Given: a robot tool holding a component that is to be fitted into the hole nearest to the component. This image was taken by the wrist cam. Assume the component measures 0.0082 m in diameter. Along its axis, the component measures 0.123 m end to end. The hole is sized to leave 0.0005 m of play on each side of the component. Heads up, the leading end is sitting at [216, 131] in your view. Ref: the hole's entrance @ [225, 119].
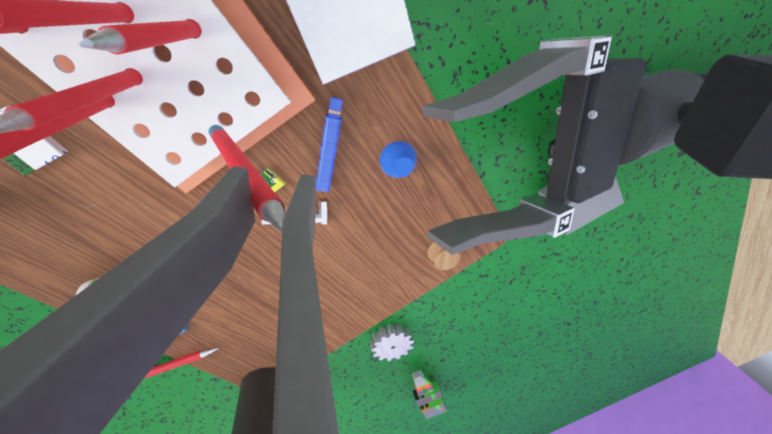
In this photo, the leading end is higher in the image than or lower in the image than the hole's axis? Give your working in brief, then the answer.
Leading end at [216, 131], hole at [225, 119]
Gap along the axis ≈ 29.0 mm
Pushed straight in, it lands at [227, 117]
Its miss has a component of 2.0 px up in the image
Scale that way ≈ 1.67 px/mm
Offset = 2.0 / 1.67 = 1.2 mm
Final answer: Higher

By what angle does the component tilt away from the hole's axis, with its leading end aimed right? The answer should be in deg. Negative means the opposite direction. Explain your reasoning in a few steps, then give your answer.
Leading end at [216, 131]
50 mm back along its center line: [235, 158]
If it were straight, that would be at [187, 168]
The difference has a component of 46.6 px right
At about 2.5 px/mm, that's 46.6 / 2.5 = 18.6 mm
Its back end leans asin(18.6 / 50) = 22° that way, so its leading end points left
Final answer: -22

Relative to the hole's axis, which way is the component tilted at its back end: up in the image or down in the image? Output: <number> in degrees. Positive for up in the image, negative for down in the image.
2
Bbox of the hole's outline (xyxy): [217, 112, 233, 126]
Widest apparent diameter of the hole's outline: 17 px
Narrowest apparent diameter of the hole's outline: 14 px
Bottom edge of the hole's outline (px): [227, 126]
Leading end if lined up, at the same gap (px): [213, 134]
